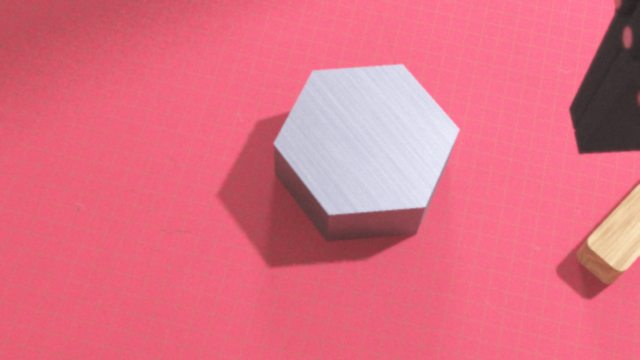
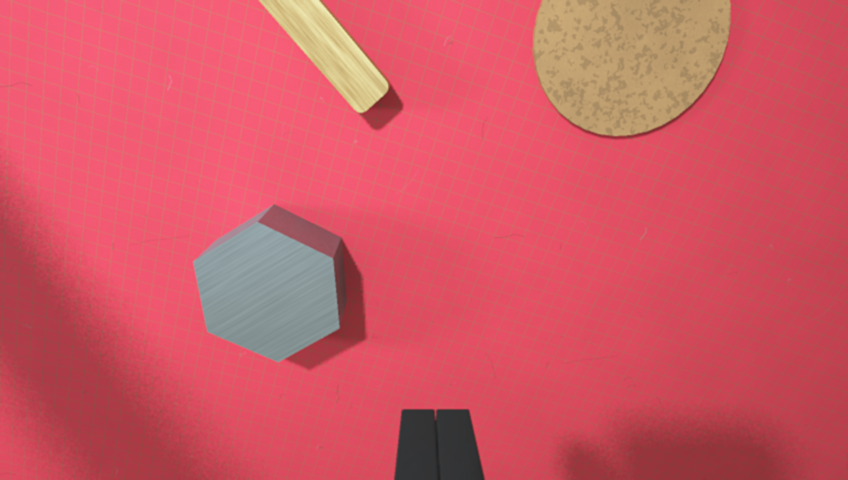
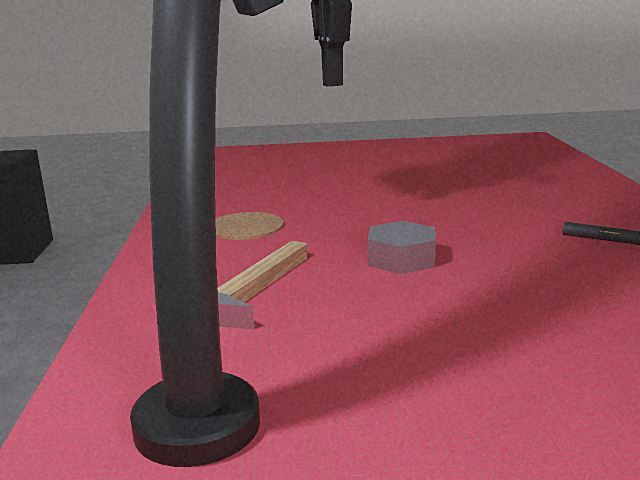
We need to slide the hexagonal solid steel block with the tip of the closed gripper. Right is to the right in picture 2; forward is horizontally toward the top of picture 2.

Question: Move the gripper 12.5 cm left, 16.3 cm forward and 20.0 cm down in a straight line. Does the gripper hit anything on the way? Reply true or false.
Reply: true
